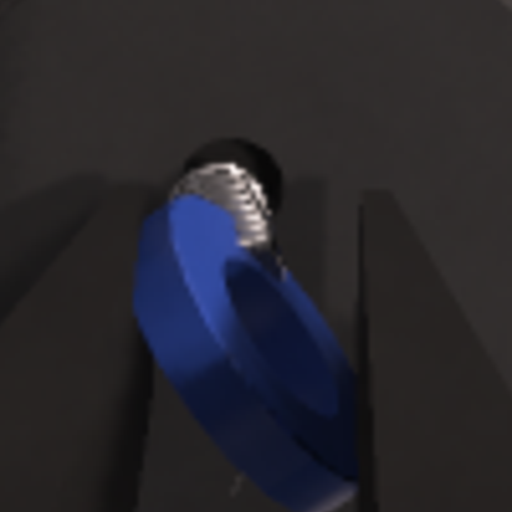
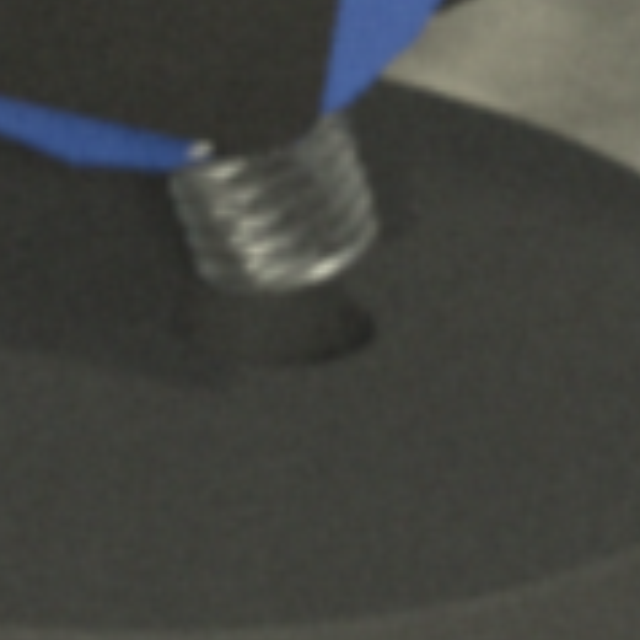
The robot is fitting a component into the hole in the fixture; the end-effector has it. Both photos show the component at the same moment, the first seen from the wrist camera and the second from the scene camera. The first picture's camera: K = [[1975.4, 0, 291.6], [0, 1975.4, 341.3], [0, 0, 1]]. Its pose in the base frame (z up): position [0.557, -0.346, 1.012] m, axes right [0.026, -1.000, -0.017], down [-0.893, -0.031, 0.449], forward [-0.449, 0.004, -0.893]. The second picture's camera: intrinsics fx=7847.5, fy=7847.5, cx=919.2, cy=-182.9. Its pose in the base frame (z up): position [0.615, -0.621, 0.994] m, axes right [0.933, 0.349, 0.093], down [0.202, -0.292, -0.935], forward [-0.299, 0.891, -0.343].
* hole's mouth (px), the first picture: (231, 187)
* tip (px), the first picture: (214, 200)
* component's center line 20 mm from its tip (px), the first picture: (258, 361)
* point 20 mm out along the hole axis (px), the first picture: (219, 288)
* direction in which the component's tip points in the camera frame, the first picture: [-0.20, -0.66, 0.73]
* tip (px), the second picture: (289, 249)
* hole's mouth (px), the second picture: (272, 322)
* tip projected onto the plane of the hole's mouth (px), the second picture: (284, 312)
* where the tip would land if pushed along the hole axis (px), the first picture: (216, 187)
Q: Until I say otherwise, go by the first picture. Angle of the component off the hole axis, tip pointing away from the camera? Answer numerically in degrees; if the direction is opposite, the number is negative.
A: -14
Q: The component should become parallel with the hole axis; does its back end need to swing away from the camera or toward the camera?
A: toward
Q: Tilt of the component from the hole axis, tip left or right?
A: left
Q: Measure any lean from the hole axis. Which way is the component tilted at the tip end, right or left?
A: Left
